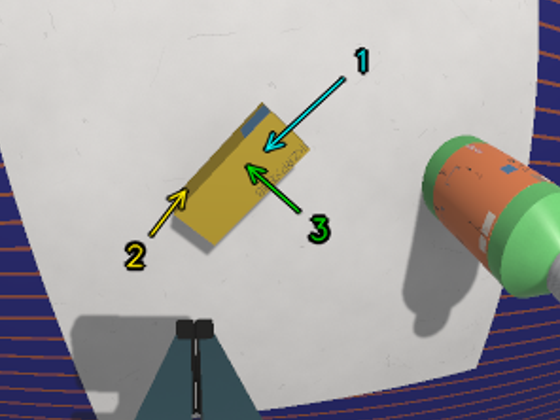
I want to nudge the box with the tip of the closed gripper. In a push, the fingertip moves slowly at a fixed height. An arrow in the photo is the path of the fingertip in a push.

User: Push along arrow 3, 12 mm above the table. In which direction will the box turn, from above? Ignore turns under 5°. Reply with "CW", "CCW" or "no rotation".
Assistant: CCW
